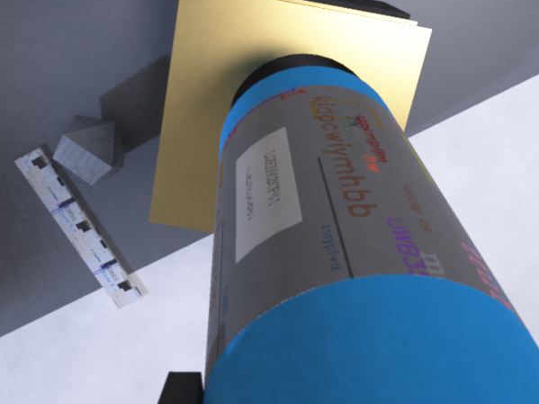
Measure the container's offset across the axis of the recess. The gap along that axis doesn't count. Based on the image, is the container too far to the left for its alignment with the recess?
No
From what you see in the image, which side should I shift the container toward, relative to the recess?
The left
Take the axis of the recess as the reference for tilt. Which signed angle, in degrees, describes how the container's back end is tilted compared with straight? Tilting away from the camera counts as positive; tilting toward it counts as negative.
+9°
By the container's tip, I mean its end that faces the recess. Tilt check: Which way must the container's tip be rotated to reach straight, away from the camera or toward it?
The tip must be rotated 9° away from the camera.
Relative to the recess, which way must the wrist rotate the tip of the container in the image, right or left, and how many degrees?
Right, 3 degrees
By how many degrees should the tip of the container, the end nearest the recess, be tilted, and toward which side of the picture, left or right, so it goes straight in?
3° to the right
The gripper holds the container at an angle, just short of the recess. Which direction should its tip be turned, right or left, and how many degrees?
Right, 3 degrees
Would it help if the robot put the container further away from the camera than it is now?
Yes
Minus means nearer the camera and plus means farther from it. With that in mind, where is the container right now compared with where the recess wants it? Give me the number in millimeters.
-5 mm
